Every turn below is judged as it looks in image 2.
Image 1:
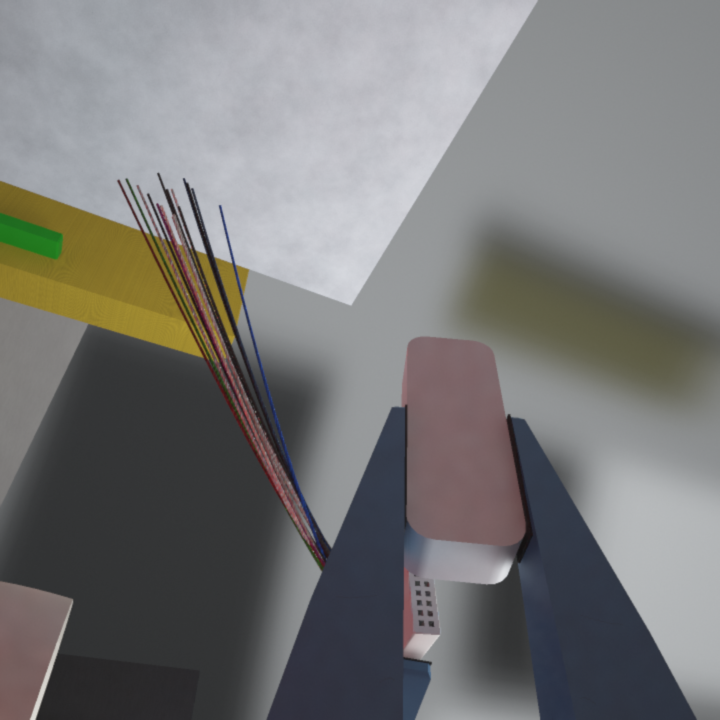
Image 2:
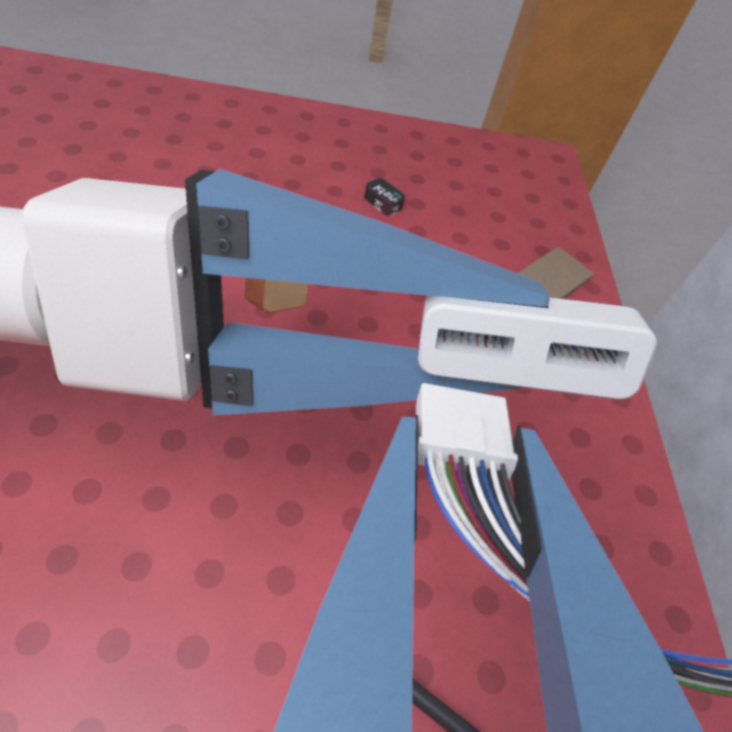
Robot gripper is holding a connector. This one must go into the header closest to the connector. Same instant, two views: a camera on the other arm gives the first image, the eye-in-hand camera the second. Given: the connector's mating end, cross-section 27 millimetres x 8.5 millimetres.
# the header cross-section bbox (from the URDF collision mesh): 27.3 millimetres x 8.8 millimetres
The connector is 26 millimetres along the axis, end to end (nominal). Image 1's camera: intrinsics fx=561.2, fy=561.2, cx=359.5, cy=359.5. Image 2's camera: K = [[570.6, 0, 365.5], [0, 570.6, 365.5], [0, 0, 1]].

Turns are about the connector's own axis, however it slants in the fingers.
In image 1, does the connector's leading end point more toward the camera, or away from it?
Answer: toward
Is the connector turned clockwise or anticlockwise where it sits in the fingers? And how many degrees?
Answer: clockwise, 6 degrees
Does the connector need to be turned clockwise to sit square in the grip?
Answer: no
